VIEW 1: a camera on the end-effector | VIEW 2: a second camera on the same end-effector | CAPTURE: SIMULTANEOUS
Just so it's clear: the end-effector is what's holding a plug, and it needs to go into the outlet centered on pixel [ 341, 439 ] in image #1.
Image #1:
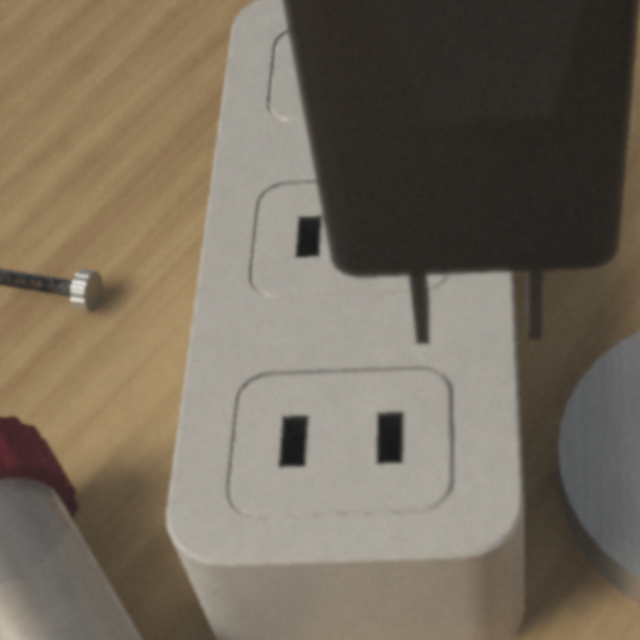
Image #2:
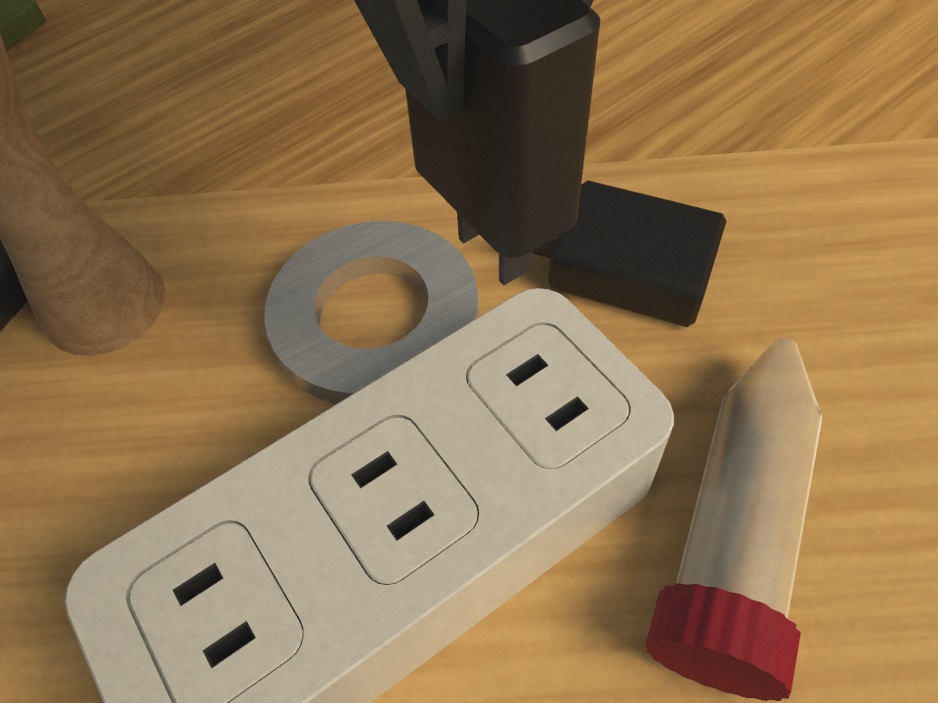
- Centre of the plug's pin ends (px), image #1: (478, 322)
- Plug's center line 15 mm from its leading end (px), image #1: (474, 230)
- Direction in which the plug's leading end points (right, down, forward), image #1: [0.05, 0.53, 0.84]
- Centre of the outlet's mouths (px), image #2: (546, 391)
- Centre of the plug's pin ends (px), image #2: (494, 255)
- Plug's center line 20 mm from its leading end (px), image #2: (493, 176)
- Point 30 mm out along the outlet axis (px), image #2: (553, 302)
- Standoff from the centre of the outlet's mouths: 23.7 mm
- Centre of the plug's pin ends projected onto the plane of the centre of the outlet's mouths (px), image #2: (496, 327)
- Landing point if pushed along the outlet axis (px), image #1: (484, 442)
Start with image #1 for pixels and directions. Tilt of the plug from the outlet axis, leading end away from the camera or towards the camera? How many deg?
0.8° away
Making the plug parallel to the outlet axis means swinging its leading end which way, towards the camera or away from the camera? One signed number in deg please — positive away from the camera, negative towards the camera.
-0.8
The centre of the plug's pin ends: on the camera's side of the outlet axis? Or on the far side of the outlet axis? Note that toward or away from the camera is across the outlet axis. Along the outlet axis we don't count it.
Camera's side
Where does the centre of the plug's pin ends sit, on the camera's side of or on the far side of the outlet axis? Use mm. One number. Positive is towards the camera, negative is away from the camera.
3.4
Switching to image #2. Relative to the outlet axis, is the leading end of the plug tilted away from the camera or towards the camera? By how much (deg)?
0.5° towards
